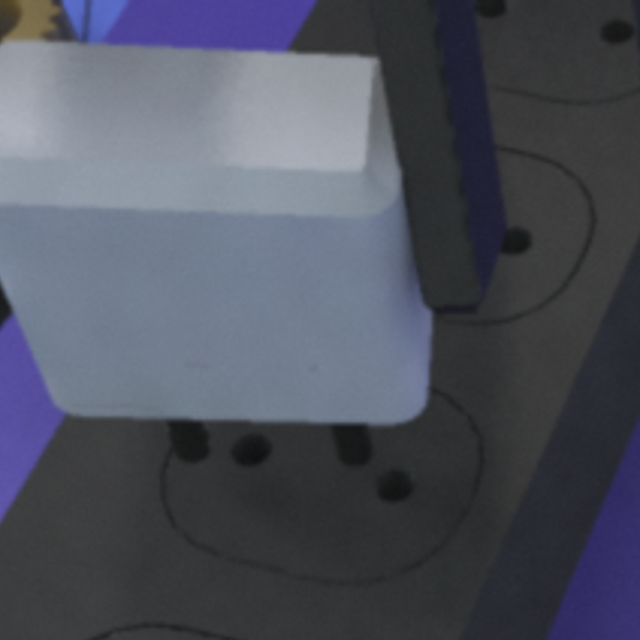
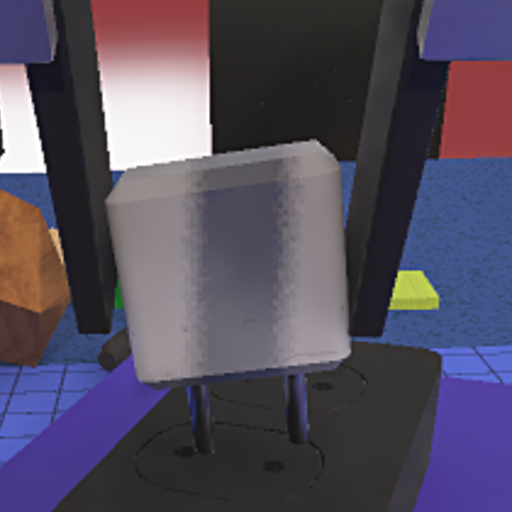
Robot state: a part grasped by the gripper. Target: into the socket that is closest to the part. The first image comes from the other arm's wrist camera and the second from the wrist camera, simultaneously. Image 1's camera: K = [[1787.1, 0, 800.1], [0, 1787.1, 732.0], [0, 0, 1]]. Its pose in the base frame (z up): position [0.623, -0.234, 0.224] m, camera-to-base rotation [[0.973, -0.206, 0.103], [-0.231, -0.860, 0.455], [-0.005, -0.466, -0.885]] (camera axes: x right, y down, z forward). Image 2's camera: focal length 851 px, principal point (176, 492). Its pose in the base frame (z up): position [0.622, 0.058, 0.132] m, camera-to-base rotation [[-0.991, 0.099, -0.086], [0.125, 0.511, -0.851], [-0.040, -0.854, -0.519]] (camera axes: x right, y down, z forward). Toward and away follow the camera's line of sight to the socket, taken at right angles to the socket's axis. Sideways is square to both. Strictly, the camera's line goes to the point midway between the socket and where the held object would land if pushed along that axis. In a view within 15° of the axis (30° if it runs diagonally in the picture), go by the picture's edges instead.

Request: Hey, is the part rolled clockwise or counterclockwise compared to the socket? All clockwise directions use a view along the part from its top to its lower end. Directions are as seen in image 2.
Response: Counterclockwise
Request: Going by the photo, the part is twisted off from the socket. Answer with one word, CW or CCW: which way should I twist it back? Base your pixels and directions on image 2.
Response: CW
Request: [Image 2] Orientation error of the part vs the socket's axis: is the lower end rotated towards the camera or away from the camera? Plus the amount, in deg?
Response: Towards, 1°
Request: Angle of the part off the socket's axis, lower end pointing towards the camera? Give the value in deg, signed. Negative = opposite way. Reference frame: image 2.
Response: 1
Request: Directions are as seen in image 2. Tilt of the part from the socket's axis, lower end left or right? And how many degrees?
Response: Right, 6°
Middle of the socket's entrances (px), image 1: (322, 467)
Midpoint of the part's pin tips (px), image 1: (275, 452)
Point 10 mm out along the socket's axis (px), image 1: (302, 416)
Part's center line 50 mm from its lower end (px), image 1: (193, 148)
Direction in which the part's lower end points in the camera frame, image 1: [-0.10, 0.45, 0.89]
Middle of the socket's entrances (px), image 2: (228, 459)
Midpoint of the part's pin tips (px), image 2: (252, 445)
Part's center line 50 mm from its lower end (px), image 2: (223, 193)
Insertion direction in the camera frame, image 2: [0.04, 0.85, 0.52]
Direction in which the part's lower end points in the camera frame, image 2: [0.15, 0.86, 0.49]
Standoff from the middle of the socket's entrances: 3.2 mm
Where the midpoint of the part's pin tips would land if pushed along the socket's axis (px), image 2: (252, 459)
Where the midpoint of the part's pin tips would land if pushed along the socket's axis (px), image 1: (282, 468)
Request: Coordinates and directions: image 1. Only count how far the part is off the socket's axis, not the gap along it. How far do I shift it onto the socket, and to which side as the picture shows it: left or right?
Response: 4.5 mm to the right
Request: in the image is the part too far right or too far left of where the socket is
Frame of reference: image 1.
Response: too far left
